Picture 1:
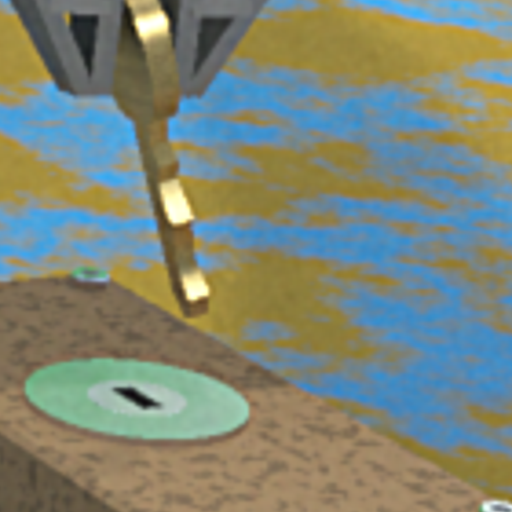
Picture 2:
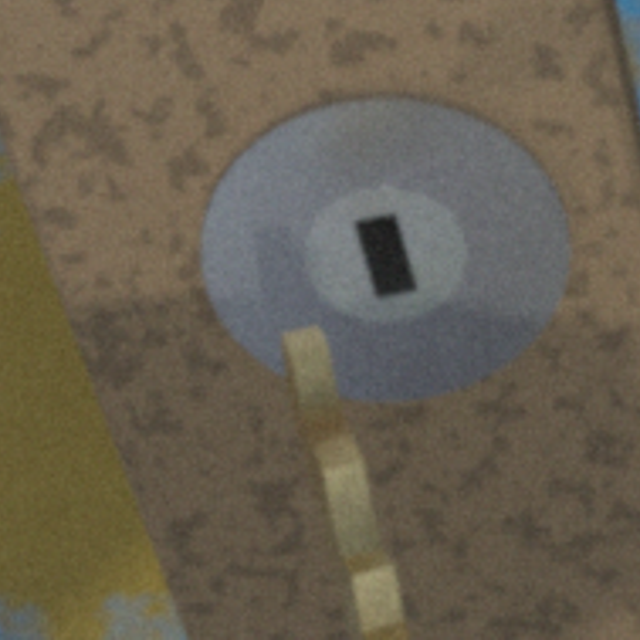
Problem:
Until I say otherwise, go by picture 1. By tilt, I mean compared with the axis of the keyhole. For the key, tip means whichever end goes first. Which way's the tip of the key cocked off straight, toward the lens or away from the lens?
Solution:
Toward

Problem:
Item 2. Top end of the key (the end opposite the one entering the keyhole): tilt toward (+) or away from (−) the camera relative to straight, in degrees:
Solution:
-2.5°

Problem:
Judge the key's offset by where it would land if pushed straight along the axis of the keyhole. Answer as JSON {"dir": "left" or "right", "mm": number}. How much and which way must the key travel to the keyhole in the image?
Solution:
{"dir": "left", "mm": 6.4}

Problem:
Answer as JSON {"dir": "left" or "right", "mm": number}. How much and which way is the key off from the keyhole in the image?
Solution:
{"dir": "right", "mm": 6.4}

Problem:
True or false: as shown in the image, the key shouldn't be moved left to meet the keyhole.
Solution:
False

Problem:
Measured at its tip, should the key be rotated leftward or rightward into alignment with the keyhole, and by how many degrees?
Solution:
Leftward, 19.6°

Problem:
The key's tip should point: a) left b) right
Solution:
a
